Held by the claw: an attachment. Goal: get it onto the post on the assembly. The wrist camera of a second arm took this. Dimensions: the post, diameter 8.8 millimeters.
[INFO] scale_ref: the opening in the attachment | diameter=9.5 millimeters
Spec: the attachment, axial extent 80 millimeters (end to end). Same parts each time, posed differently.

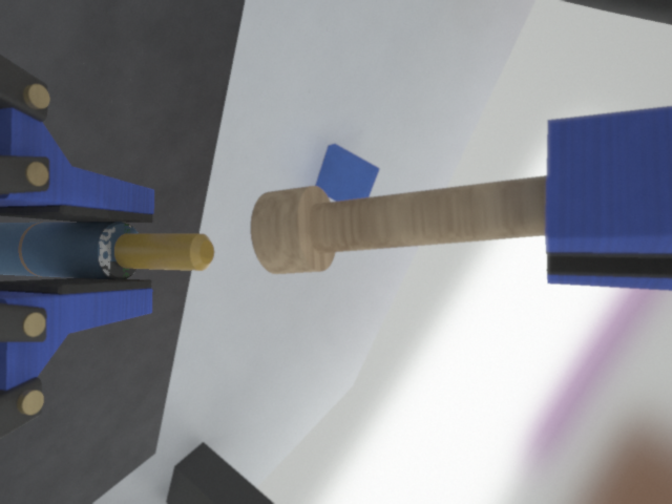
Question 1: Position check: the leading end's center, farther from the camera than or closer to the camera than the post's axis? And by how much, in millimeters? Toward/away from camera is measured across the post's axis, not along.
2.9 mm farther

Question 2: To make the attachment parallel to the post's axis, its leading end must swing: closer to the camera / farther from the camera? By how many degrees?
3 degrees closer

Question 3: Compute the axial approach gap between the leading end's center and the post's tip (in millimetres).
16.1

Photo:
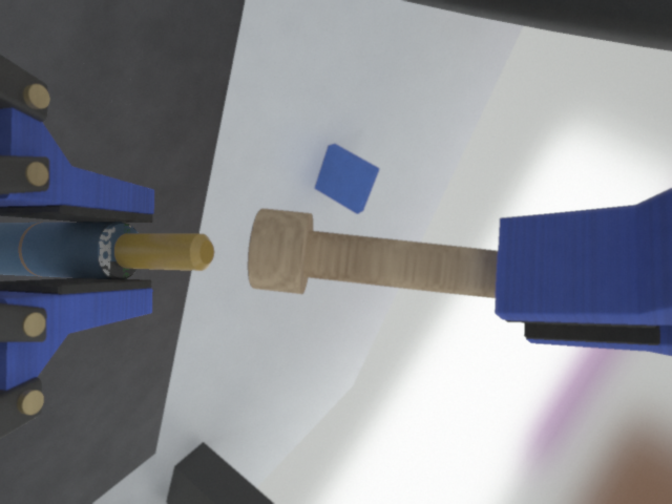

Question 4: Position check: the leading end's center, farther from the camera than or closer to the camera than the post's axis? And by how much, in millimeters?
3.4 mm farther

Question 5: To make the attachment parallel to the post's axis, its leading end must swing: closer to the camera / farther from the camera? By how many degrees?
19 degrees farther

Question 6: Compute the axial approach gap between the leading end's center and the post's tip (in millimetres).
11.6

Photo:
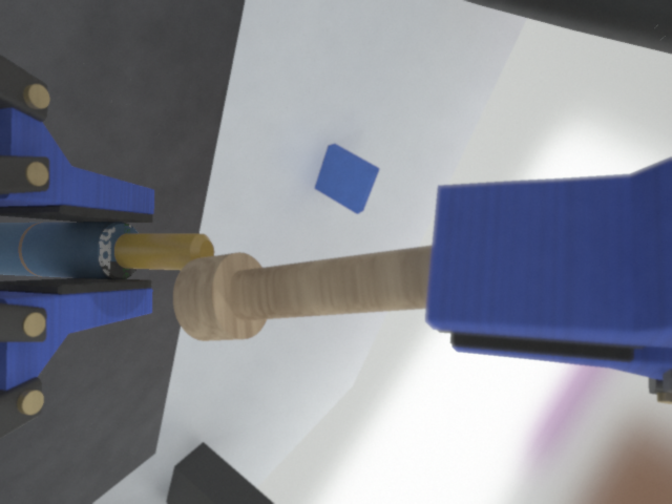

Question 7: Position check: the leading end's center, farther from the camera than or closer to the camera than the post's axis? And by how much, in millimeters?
2.8 mm closer

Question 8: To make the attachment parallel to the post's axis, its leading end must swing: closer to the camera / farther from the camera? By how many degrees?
9 degrees closer

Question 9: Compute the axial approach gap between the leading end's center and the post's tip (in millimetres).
1.9

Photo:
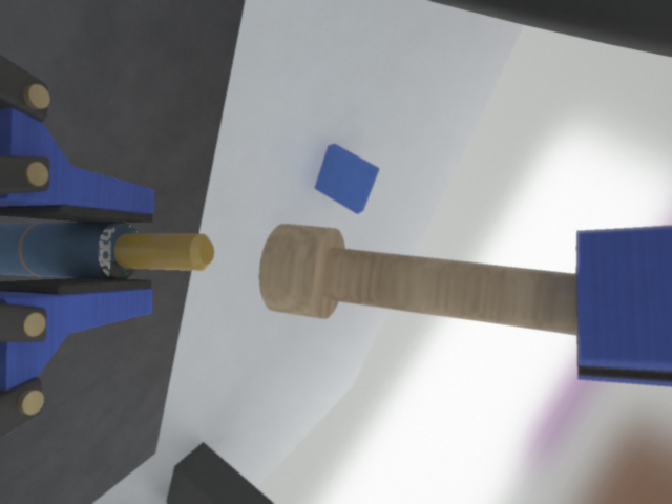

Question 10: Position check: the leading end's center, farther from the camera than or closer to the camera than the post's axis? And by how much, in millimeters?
3.4 mm closer

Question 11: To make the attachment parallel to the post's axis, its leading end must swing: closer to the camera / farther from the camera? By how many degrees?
3 degrees farther

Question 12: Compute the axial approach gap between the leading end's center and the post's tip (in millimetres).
21.3

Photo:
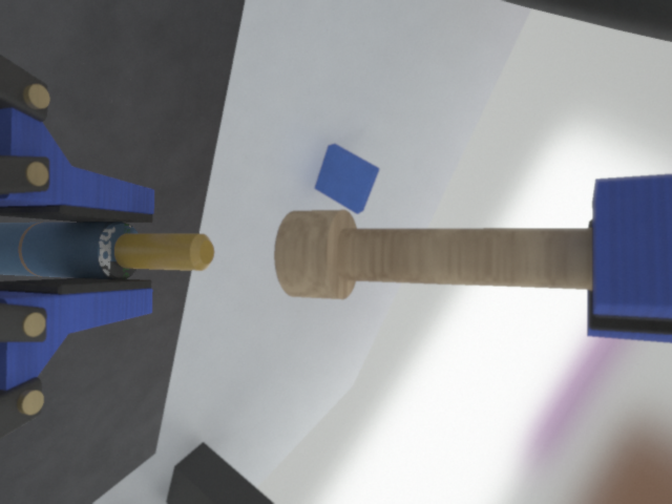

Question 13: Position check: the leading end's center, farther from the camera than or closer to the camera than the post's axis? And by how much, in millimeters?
0.0 mm

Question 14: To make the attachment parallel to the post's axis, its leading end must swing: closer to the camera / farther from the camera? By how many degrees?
0 degrees

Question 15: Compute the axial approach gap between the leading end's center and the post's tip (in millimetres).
23.1

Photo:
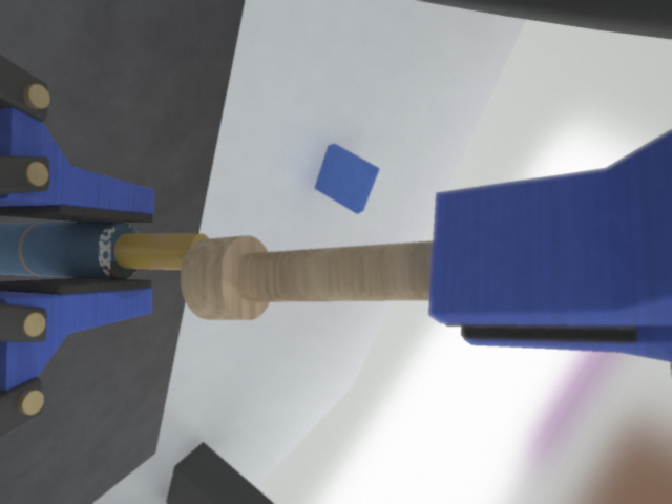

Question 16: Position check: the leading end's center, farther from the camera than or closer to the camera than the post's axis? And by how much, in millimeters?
0.5 mm closer

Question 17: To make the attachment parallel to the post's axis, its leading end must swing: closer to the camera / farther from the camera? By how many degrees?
6 degrees closer

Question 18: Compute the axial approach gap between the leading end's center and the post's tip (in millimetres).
1.3

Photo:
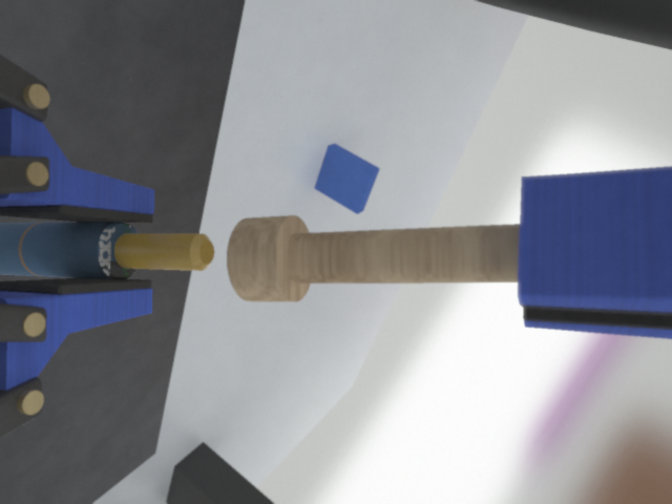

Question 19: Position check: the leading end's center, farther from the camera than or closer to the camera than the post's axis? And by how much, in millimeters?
0.6 mm closer

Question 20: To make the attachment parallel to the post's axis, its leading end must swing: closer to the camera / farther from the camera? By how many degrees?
1 degree farther

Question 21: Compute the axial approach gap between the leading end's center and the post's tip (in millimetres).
11.9
